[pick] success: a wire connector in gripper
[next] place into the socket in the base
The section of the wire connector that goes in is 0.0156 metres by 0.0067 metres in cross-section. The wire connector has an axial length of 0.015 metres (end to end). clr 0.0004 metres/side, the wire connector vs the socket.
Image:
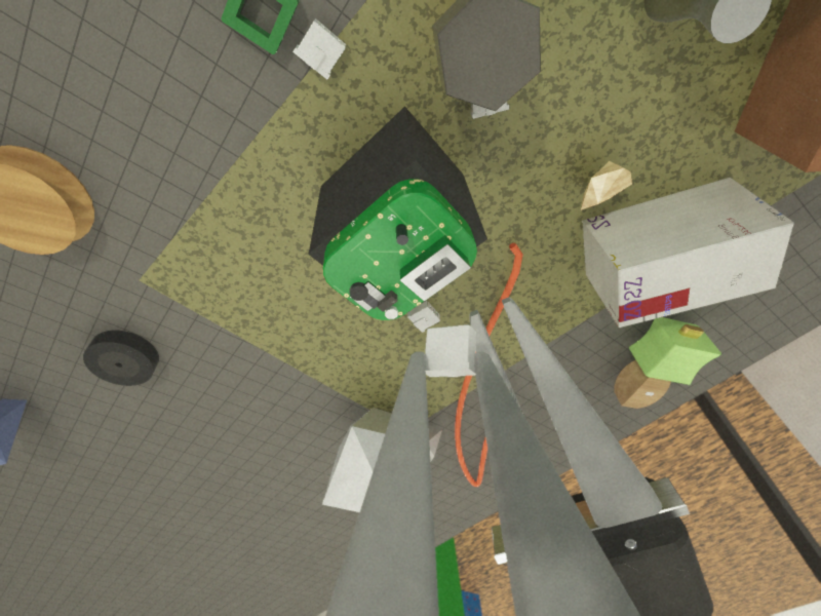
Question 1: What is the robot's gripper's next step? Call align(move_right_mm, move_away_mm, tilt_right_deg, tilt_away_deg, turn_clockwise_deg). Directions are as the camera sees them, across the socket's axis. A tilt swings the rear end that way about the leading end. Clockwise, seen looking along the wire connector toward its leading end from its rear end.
align(-1.9, -2.8, 14, -25, -13)
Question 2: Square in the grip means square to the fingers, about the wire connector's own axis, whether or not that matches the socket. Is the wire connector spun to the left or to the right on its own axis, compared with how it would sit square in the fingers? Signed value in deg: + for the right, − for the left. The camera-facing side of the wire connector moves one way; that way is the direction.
-30
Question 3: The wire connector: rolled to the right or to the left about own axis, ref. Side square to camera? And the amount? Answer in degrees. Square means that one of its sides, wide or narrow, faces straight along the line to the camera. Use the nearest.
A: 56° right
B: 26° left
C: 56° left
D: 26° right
B
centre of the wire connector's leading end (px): (451, 329)
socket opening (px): (435, 274)
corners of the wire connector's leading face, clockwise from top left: (426, 328), (469, 324), (476, 331), (435, 335)
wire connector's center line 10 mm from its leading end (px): (449, 358)
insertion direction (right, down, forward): [-0.06, -0.64, 0.76]
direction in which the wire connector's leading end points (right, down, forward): [0.11, -0.91, 0.39]
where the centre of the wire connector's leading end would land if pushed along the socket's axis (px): (441, 278)
